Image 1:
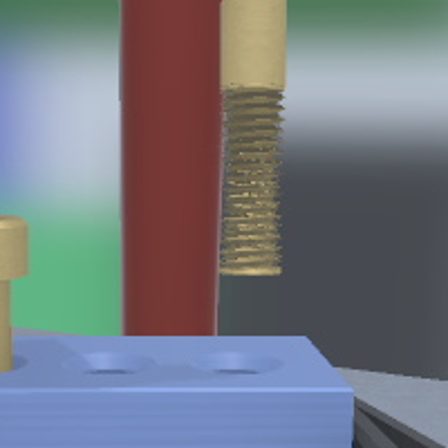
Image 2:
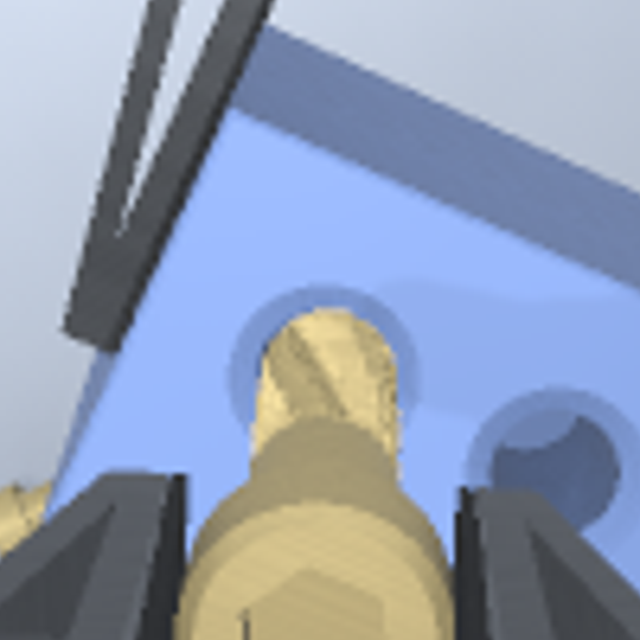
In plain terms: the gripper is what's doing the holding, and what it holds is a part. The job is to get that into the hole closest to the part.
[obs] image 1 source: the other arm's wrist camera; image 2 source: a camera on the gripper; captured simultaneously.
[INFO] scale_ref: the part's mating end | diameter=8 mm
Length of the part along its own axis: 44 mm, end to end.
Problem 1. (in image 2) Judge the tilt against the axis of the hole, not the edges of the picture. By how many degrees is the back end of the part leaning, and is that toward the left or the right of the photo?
2°, toward the left.
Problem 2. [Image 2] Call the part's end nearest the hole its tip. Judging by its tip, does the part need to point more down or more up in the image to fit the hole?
down
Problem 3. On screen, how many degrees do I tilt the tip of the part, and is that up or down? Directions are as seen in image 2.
4°, down
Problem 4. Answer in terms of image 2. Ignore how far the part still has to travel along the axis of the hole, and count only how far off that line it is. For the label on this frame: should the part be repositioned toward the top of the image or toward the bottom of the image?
Bottom
